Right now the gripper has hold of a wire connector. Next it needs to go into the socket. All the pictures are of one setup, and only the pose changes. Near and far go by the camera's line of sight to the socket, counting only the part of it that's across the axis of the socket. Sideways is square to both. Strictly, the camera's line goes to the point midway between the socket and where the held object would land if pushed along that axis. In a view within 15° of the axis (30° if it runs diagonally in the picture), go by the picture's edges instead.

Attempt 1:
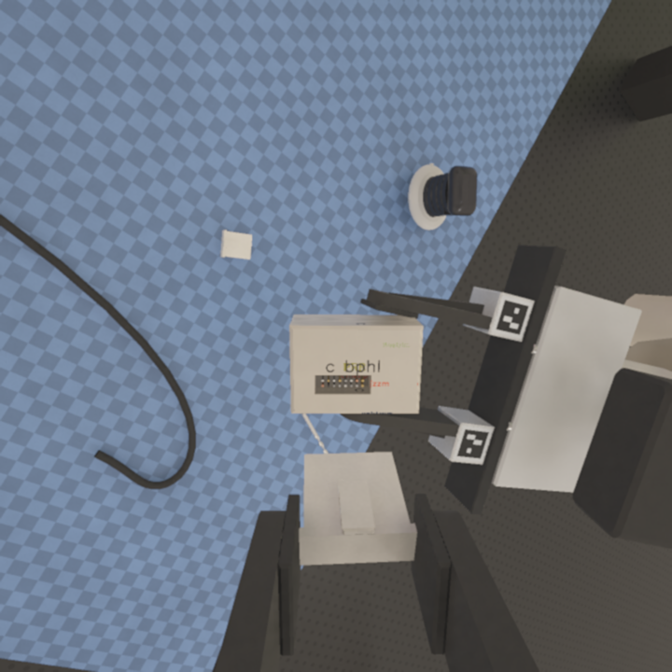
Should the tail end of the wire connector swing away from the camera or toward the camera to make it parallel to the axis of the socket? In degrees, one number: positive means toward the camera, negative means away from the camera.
11.7
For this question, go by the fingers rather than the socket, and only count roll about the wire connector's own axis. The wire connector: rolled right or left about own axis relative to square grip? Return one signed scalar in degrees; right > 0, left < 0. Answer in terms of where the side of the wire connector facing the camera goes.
0.3
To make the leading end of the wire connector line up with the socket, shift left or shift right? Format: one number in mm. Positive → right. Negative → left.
0.6
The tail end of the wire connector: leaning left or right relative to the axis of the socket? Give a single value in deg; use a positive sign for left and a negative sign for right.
-1.5
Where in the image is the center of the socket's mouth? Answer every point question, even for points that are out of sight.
[342, 384]
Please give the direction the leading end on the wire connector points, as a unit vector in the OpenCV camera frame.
[-0.06, -0.42, 0.91]
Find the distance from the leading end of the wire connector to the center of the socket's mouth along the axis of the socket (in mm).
57.4

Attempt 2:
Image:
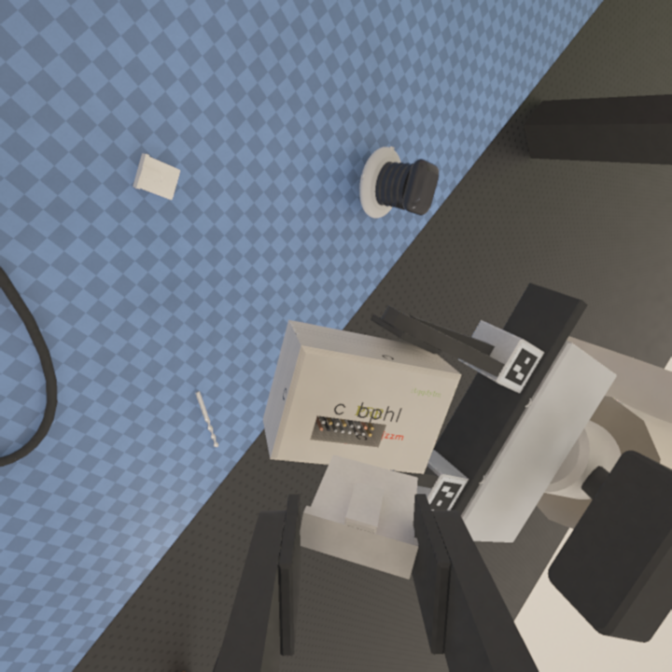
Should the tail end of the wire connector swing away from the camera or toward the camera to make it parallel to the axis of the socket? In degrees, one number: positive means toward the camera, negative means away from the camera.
-16.8
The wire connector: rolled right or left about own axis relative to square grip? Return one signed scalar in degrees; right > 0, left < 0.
9.9
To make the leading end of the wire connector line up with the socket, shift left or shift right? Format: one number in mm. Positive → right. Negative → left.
0.1
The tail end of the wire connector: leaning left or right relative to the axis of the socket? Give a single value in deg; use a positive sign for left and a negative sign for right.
20.9
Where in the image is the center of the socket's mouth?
[348, 432]
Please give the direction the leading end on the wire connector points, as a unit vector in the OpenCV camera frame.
[0.20, -0.24, 0.95]
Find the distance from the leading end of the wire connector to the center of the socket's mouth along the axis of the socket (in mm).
19.1

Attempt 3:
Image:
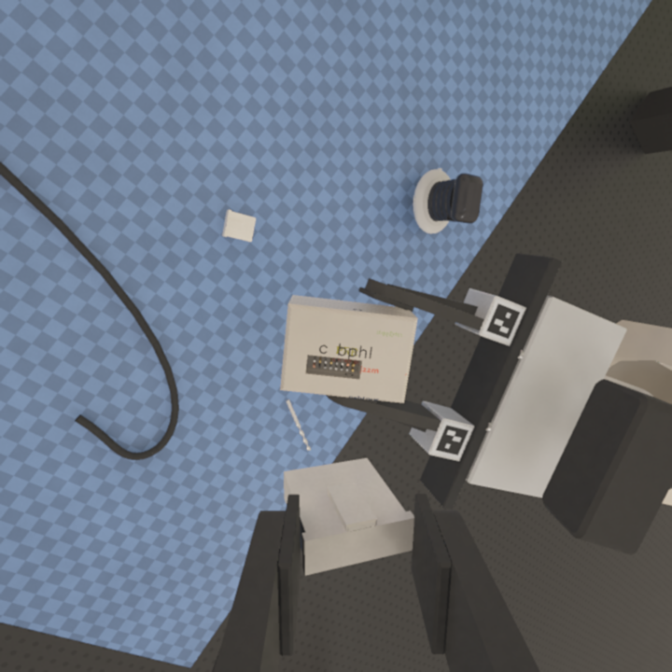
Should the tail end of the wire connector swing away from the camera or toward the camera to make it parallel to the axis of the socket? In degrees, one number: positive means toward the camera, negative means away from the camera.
2.2
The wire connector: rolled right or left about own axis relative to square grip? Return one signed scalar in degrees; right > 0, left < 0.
0.3
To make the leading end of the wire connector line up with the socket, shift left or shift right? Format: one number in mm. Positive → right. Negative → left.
2.4
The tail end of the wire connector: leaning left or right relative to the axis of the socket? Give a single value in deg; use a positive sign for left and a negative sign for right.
-16.9
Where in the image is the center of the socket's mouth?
[333, 367]
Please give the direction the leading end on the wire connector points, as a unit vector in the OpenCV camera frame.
[-0.30, -0.26, 0.92]
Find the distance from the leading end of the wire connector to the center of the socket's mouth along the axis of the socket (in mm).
62.9

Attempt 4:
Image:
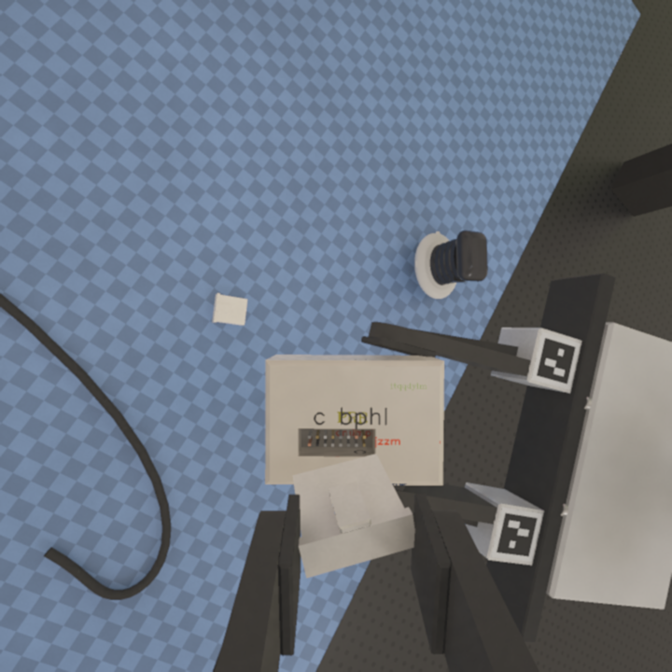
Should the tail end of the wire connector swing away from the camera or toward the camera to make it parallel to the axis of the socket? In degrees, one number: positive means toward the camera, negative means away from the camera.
13.8
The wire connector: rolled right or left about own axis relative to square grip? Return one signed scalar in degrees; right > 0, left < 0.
-10.7
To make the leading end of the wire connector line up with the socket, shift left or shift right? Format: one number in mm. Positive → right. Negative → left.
-0.1
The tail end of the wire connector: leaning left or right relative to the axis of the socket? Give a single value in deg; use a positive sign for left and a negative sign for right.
-10.1
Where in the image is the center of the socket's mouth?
[336, 442]
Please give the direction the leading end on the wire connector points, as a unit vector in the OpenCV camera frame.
[-0.18, -0.26, 0.95]
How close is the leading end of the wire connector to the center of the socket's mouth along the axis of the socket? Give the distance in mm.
Unclear when looking along the axis: roughly 7 to 20 mm. A side view would settle it.

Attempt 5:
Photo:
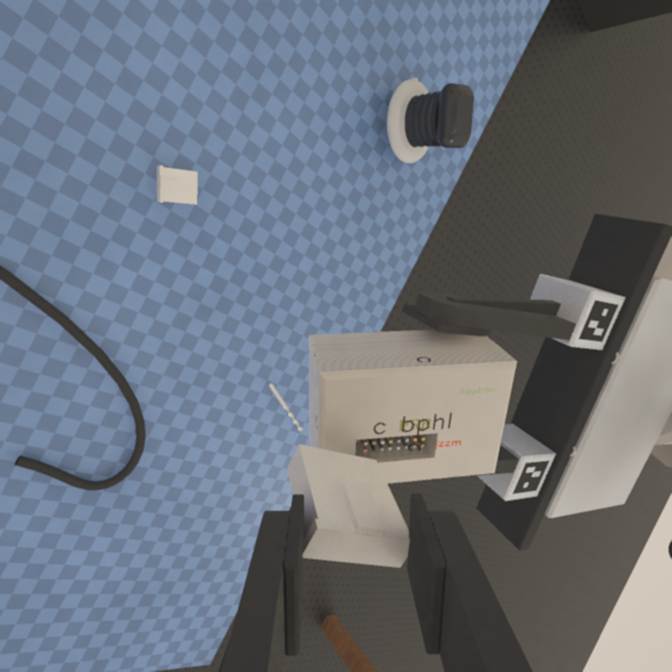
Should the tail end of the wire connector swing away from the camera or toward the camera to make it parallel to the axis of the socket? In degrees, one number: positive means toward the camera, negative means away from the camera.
4.8
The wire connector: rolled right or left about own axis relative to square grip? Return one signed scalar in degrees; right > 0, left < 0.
24.6
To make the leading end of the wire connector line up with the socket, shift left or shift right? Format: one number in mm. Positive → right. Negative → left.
14.7
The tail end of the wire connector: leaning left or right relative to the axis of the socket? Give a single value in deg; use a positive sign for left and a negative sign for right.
-3.3
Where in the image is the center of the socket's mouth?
[396, 448]
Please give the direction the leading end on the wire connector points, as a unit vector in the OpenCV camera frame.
[-0.24, -0.44, 0.86]
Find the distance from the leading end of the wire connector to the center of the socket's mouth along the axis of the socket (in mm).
4.1

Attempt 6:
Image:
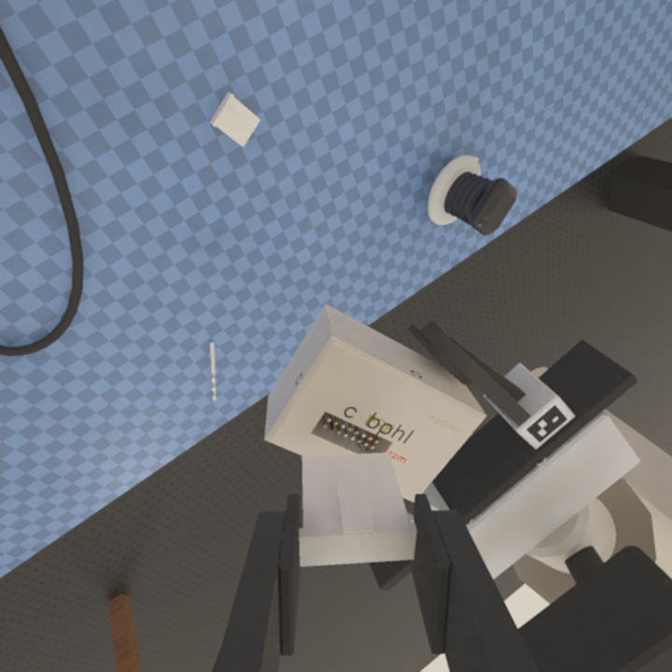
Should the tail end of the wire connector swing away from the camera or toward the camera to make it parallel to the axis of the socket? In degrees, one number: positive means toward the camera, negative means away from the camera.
-1.0
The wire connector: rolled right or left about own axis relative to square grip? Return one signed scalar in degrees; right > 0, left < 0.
0.0
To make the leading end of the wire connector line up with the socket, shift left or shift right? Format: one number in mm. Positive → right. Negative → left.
2.7
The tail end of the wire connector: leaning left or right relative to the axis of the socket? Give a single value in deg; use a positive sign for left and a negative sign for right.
0.2
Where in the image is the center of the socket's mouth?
[352, 437]
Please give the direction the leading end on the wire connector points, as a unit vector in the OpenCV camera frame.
[-0.08, -0.40, 0.91]
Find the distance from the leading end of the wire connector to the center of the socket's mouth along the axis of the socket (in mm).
10.9
